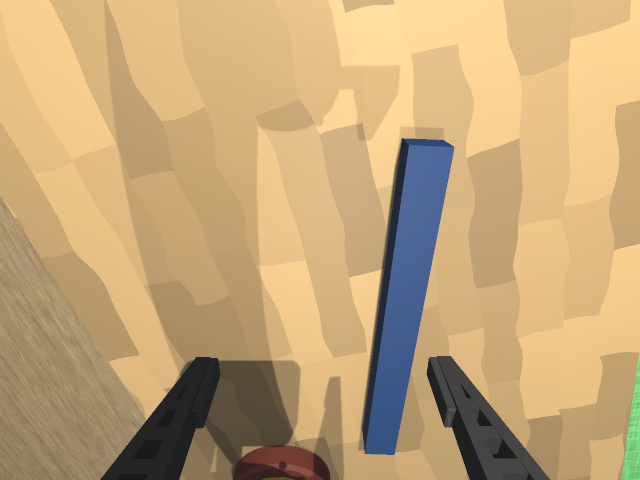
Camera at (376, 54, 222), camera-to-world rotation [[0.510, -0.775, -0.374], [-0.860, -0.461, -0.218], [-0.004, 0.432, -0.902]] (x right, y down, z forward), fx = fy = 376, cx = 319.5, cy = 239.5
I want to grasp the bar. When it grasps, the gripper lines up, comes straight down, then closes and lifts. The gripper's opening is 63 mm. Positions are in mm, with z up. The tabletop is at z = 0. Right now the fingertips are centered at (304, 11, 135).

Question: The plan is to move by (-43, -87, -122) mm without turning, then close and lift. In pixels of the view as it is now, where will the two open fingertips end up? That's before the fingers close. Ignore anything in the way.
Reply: (353, 324) and (444, 324)

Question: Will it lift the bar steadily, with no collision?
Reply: Yes.

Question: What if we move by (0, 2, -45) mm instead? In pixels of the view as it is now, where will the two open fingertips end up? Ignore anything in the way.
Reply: (242, 284) and (396, 283)

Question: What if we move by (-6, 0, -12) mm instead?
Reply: (221, 351) and (407, 350)
